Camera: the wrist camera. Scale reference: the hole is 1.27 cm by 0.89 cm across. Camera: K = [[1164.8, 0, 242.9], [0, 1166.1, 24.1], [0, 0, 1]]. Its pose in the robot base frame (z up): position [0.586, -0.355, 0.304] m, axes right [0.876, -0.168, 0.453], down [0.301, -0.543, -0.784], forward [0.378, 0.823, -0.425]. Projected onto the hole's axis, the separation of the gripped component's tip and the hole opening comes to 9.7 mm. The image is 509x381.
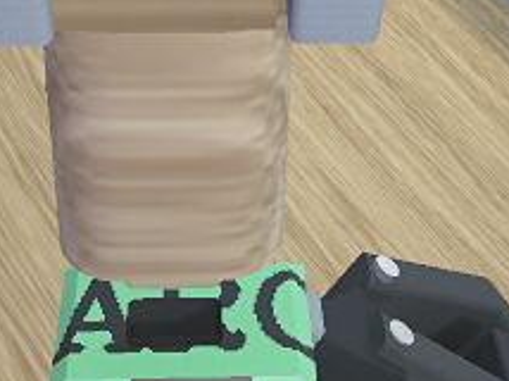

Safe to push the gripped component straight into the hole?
Yes. It's lined up and straight, so slide it straight in.
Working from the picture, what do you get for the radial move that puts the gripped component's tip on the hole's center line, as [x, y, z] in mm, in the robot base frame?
[0.0, 0.0, 0.0]
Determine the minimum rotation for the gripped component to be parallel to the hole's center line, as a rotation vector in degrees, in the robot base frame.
[0, 0, 0]
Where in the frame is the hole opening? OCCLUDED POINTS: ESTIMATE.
[174, 321]
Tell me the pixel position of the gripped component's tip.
[173, 266]
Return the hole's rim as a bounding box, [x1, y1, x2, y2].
[124, 297, 223, 347]
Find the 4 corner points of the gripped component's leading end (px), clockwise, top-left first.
[128, 245], [218, 244], [219, 288], [125, 289]
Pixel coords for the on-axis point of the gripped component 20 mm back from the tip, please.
[170, 139]
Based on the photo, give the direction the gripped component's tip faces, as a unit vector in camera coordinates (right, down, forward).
[-0.02, 0.86, 0.51]
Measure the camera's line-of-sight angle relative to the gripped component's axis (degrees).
48
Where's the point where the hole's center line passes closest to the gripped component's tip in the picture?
[173, 266]
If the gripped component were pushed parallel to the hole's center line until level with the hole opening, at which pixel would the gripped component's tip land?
[174, 321]
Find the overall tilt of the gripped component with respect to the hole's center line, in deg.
0
